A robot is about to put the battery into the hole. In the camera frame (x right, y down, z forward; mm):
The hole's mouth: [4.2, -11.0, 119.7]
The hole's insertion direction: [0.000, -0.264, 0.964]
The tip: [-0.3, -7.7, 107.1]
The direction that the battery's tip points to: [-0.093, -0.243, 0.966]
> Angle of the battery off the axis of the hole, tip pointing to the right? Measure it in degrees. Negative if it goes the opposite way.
-5
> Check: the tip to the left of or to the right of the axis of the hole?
Left
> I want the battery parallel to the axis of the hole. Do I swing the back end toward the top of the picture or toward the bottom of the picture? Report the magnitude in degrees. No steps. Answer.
Down, 1 degree
